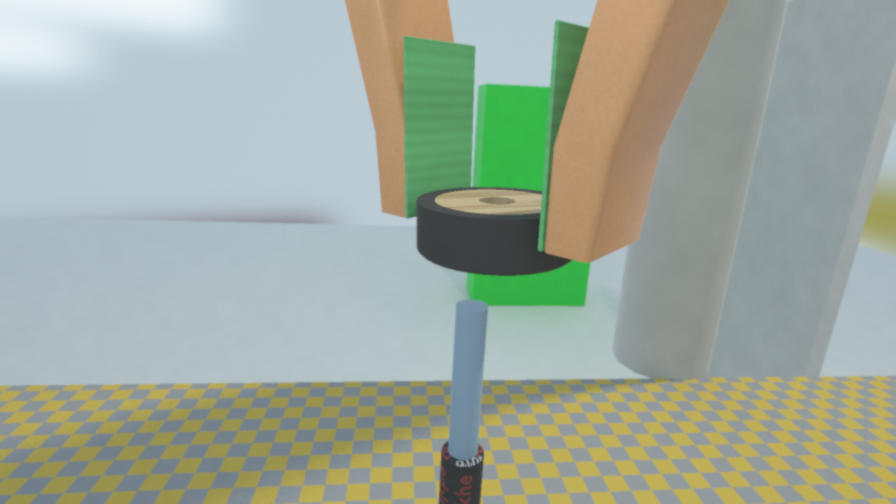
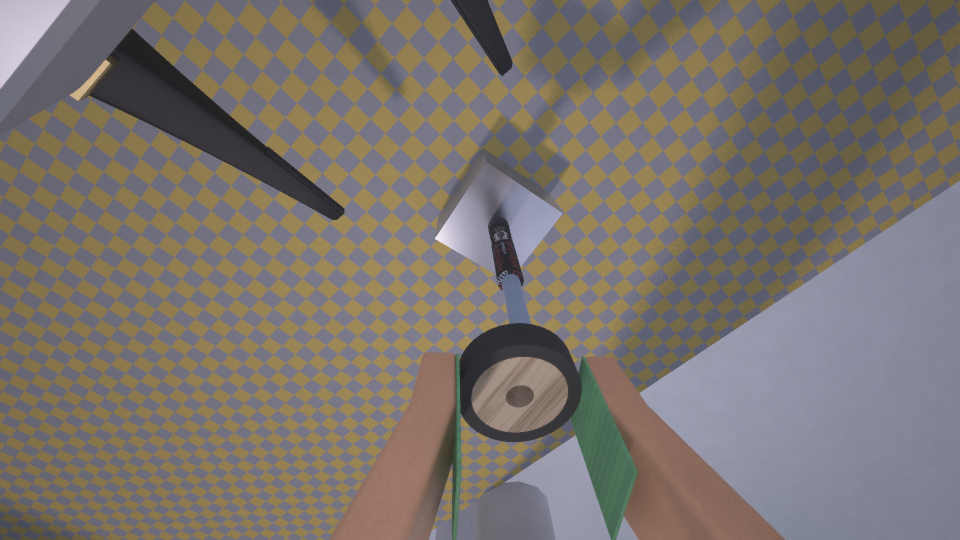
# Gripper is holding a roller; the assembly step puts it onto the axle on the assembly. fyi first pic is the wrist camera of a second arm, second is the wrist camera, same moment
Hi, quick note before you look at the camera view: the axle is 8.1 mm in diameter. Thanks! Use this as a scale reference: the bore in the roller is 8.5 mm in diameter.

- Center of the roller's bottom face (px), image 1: (494, 250)
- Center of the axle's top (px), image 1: (472, 305)
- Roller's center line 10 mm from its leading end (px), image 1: (496, 208)
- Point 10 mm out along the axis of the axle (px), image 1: (474, 267)
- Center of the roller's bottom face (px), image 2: (514, 370)
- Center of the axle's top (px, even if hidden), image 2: (523, 339)
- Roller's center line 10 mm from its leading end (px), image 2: (518, 392)
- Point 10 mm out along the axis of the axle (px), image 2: (527, 357)
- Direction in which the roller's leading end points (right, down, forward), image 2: [-0.06, -0.42, 0.90]
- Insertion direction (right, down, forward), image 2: [-0.04, -0.45, 0.89]
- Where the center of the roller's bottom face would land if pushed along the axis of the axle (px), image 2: (509, 341)
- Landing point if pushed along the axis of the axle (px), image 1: (490, 310)

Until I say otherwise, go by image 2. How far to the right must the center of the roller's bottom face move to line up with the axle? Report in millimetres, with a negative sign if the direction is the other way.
5.0

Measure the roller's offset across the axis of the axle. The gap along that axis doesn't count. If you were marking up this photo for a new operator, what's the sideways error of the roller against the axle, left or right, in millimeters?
Left, 5.0 mm

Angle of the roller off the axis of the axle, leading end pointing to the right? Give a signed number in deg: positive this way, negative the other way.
-1

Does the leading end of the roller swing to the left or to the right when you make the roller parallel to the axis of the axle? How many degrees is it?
Right, 1 degree

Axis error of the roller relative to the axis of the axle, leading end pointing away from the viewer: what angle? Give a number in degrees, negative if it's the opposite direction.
1

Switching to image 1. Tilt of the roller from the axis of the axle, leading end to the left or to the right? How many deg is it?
Right, 2 degrees

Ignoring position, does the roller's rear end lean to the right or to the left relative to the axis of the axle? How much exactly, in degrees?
Left, 2 degrees
